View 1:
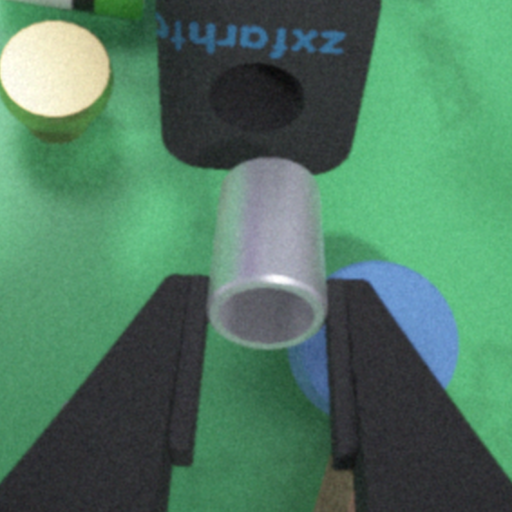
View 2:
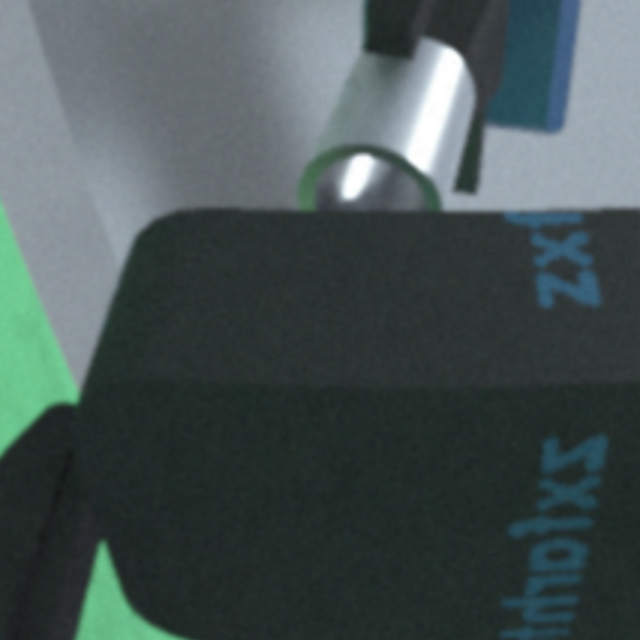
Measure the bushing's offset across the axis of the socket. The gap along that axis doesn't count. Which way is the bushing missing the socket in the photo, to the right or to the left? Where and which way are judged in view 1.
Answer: It's missing it to the right.

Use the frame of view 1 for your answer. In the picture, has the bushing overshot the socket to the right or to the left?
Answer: It has overshot to the right.

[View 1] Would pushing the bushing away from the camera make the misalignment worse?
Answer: Yes

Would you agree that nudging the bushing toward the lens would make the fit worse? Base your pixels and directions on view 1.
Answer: No

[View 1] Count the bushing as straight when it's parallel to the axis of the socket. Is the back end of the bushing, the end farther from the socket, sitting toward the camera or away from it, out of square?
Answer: Toward the camera

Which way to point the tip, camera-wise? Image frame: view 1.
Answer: Toward the camera.
